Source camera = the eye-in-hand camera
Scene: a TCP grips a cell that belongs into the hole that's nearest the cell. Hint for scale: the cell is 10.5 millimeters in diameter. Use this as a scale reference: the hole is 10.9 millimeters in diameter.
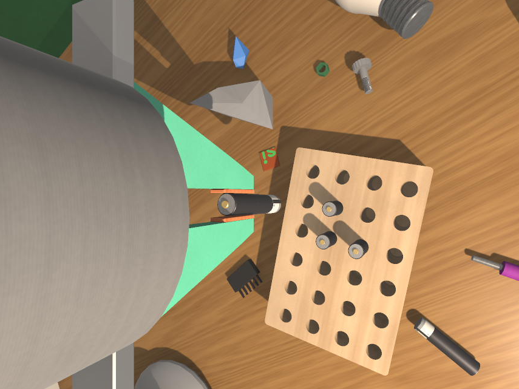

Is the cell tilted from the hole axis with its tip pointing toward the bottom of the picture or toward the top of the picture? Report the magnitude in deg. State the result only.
2° down
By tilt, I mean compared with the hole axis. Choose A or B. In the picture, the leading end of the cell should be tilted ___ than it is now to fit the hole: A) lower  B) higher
B
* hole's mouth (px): (307, 201)
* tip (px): (273, 204)
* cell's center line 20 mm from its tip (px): (255, 204)
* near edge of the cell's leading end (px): (281, 203)
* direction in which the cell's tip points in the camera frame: [0.42, 0.03, 0.91]
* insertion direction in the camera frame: [0.40, 0.00, 0.92]
